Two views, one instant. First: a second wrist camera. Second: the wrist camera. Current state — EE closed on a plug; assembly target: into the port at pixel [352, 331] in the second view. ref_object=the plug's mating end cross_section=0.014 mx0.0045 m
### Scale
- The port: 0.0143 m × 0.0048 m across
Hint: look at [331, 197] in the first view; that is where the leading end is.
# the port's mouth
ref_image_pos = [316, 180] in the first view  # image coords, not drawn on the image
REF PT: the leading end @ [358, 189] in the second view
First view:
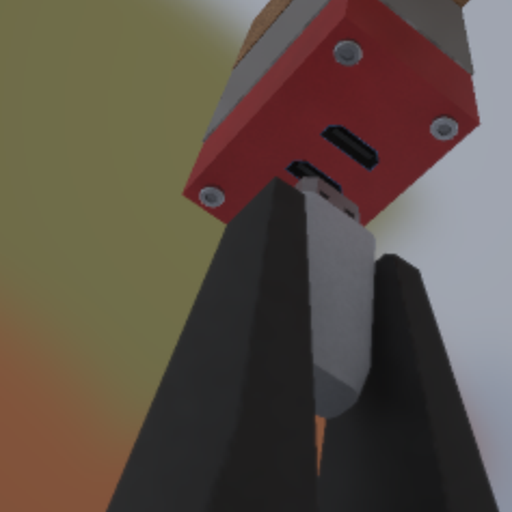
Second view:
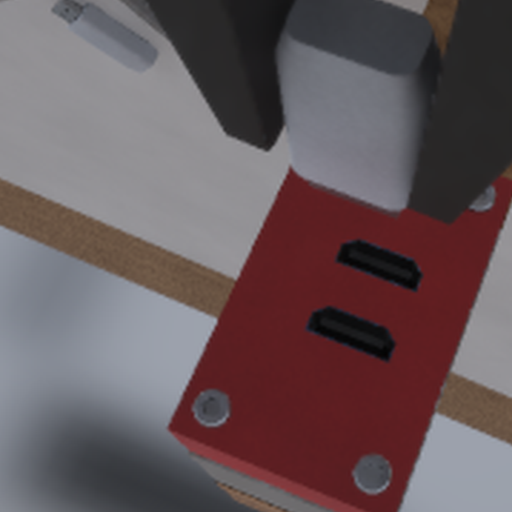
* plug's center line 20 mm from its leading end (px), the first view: [321, 267]
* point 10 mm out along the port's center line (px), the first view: [312, 206]
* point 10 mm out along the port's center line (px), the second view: [352, 314]
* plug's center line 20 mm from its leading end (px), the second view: [358, 129]
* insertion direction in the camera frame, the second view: [-0.02, 0.40, 0.92]
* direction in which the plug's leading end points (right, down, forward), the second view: [-0.02, 0.40, 0.92]
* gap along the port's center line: 25.1 mm
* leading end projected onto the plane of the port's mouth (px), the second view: [358, 246]
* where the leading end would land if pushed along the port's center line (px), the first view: [340, 130]
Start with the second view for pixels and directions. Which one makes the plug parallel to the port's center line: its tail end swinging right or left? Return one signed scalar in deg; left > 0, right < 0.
0
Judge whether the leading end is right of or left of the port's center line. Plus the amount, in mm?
1.0 mm right
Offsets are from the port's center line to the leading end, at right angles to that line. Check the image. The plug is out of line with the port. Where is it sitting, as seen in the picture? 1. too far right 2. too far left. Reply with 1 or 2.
1
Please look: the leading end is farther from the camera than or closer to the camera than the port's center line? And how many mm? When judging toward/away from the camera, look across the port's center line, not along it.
14.7 mm farther
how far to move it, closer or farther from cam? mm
closer, 14.7 mm
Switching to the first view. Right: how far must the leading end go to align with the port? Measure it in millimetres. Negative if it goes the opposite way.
-3.5
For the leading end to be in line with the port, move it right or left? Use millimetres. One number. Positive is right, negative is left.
-3.5
